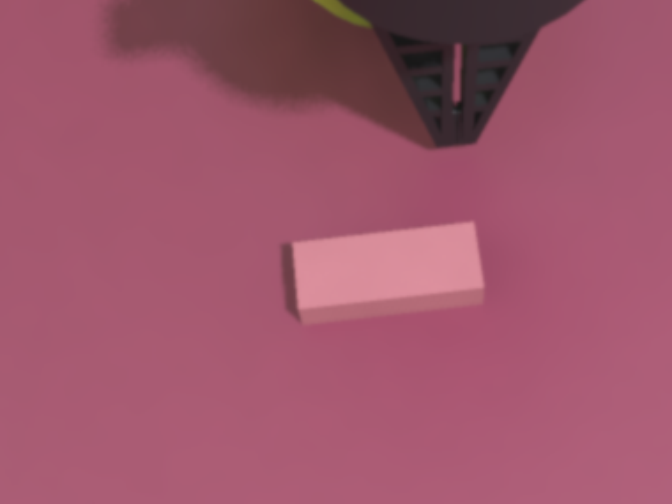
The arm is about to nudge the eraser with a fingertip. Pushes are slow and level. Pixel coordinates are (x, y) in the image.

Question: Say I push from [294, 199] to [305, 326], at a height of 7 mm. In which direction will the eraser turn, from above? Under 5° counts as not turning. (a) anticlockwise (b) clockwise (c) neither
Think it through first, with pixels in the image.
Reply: In the image, it goes mostly down.
The center of mass is at [388, 273].
The push's line passes left of the center of mass.
Pushing down, left of the center of mass, turns it counterclockwise.
Answer: a
